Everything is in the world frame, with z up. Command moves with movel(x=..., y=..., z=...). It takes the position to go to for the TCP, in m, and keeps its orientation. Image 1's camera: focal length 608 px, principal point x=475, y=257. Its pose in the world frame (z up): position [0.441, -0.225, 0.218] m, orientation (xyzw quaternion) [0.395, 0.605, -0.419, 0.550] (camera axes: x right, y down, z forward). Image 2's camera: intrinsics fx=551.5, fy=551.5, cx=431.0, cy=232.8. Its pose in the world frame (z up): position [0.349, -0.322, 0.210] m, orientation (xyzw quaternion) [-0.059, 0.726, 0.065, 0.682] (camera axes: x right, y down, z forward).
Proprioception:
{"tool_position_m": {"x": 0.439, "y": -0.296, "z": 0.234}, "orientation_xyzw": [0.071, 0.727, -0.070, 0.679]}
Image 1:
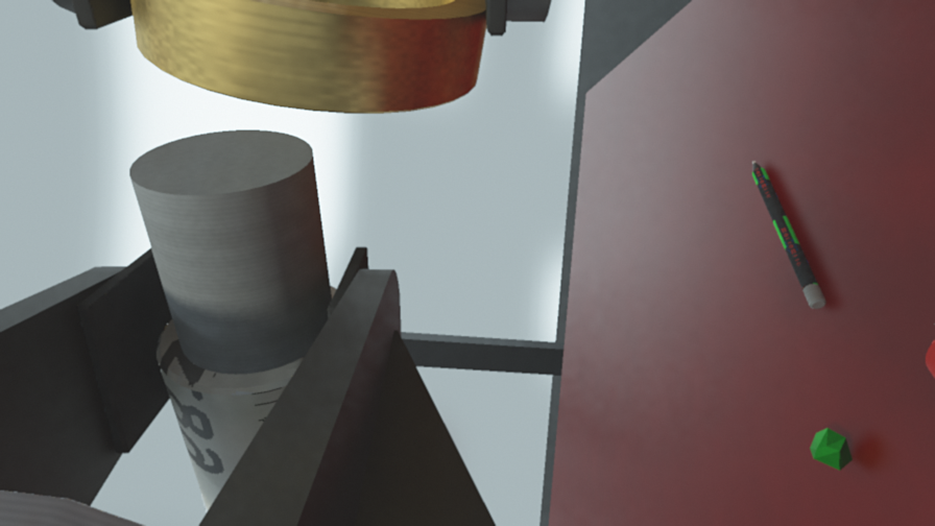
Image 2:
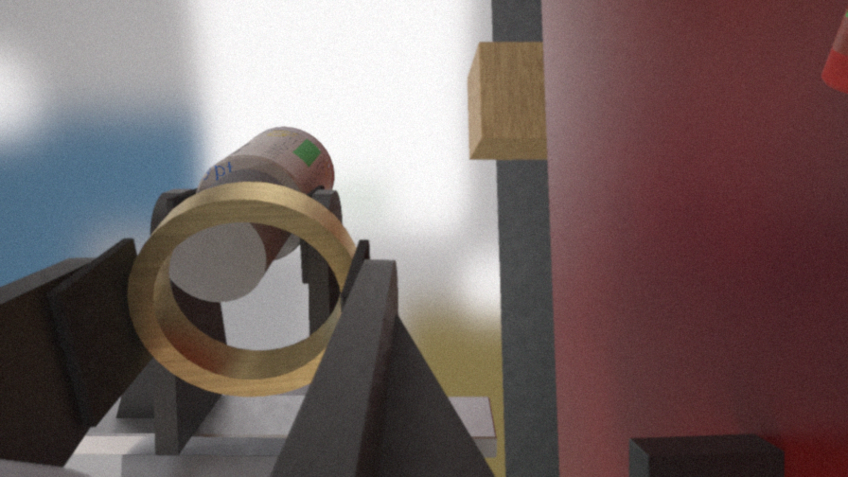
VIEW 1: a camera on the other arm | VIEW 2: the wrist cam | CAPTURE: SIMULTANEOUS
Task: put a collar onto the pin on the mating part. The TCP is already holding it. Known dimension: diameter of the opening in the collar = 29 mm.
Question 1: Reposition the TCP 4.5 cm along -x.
movel(x=0.394, y=-0.296, z=0.234)
